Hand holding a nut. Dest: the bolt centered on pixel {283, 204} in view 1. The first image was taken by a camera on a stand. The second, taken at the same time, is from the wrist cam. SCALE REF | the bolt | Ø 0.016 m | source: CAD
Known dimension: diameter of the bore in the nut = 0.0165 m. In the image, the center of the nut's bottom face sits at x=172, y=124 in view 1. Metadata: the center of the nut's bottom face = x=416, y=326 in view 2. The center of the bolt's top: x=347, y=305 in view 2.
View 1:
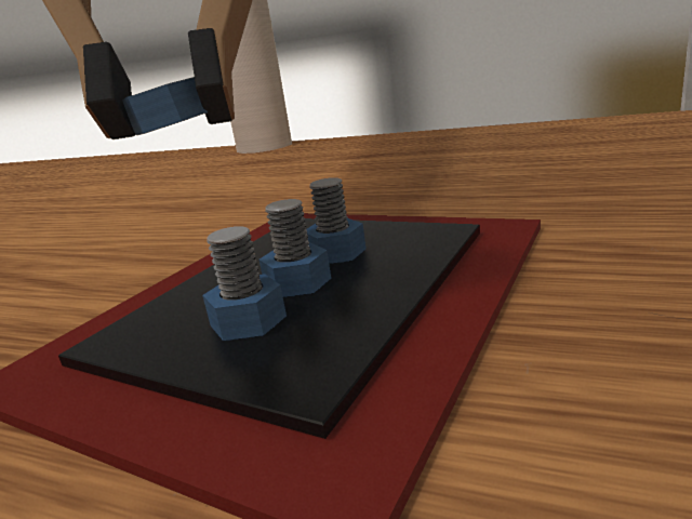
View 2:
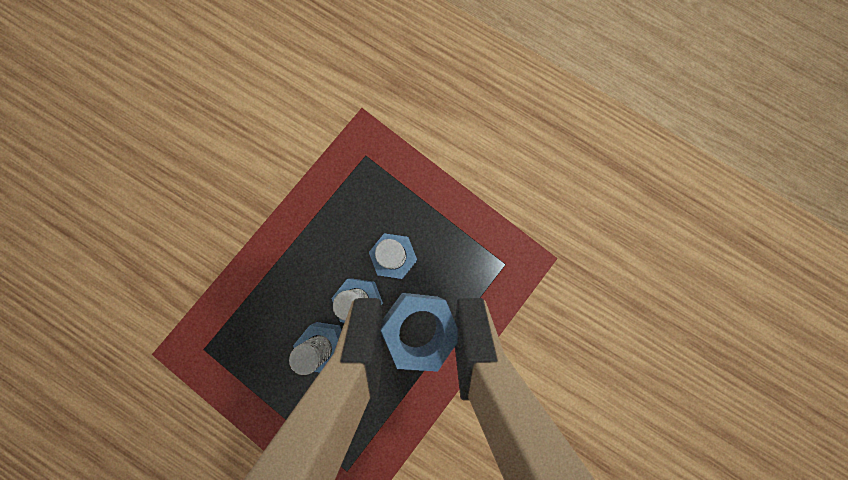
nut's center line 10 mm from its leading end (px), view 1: x=161, y=98
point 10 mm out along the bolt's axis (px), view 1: x=279, y=180
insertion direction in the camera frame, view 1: [0.13, 0.92, 0.37]
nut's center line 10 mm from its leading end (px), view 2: x=420, y=331
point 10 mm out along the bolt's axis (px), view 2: x=342, y=307
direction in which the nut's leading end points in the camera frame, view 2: [-0.17, 0.06, 0.98]
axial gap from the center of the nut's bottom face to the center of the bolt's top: 37.6 mm
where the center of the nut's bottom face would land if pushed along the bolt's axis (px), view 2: x=416, y=314
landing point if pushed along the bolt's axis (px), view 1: x=195, y=216
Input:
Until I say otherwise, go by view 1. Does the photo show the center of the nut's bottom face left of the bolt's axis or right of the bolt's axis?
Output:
left
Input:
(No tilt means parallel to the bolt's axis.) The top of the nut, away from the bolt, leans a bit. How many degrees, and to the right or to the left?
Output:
9° to the left
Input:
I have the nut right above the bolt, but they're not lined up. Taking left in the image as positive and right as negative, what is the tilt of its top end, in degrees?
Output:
9°
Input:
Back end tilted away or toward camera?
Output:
away
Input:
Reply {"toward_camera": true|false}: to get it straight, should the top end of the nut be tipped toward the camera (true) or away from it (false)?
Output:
{"toward_camera": true}
